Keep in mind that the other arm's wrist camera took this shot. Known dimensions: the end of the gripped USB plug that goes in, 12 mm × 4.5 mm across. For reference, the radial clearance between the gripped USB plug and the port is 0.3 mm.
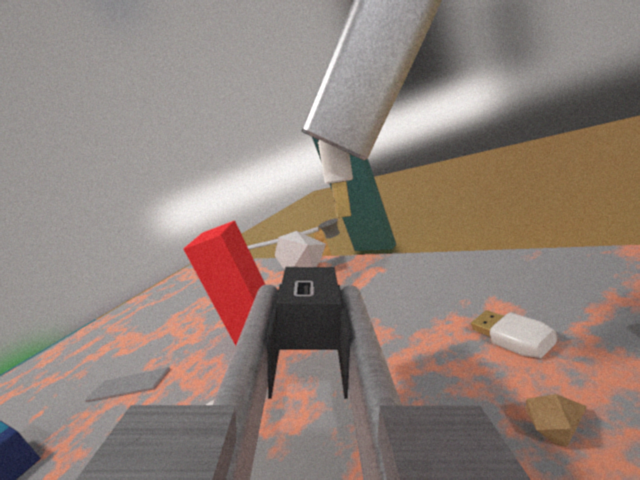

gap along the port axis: 28.4 mm
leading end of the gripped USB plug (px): [343, 214]

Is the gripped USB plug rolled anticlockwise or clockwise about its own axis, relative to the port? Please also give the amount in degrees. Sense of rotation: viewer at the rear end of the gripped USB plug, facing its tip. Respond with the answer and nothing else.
0°

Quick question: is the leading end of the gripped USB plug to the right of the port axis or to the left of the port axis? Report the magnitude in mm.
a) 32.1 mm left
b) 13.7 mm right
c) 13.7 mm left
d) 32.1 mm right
b

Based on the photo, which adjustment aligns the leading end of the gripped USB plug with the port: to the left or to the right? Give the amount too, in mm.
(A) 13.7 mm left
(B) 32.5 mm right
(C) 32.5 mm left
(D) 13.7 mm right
A
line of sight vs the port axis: 67°

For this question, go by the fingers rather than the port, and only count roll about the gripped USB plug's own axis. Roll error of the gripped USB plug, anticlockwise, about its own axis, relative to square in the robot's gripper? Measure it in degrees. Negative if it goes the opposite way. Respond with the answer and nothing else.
1

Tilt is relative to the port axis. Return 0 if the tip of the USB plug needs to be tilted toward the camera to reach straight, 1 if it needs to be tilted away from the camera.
1
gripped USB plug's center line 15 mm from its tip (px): [336, 172]
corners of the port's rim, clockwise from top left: [297, 281], [310, 282], [310, 295], [296, 294]
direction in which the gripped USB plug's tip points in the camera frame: [0.16, 0.97, 0.18]
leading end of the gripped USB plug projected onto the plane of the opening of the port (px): [340, 288]
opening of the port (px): [303, 288]

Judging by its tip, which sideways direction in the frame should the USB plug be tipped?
Left

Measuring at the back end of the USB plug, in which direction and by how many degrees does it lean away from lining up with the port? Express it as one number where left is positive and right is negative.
+10°
